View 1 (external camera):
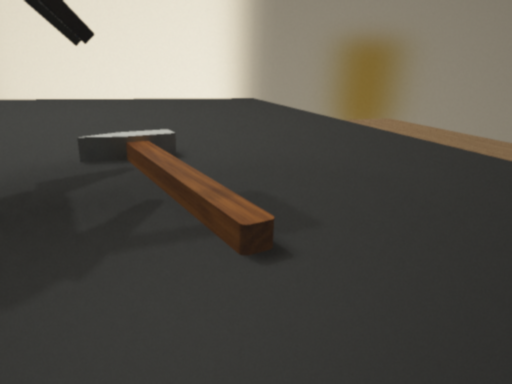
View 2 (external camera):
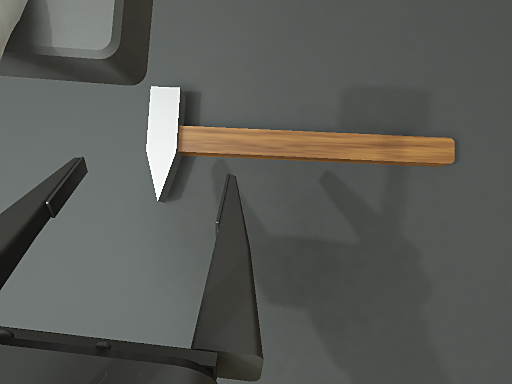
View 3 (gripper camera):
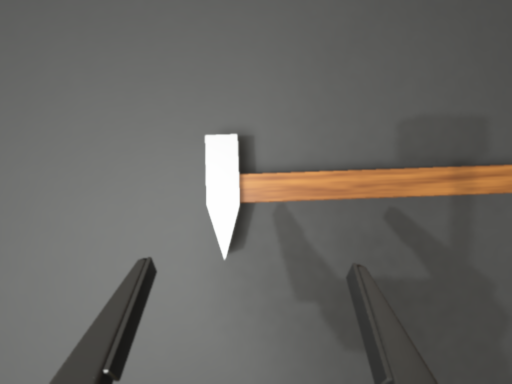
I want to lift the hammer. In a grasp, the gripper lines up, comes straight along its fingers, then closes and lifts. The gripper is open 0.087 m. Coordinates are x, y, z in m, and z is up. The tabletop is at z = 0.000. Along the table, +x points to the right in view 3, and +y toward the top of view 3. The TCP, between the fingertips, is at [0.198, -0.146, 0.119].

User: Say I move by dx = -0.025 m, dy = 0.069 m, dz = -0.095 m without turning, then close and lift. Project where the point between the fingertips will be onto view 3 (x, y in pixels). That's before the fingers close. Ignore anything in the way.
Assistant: [222, 157]

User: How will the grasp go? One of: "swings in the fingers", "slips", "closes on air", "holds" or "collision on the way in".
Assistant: holds

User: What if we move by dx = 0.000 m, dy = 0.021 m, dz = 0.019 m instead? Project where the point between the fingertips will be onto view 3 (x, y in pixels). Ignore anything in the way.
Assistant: [251, 221]

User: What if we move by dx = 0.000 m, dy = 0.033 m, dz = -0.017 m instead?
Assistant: [252, 195]
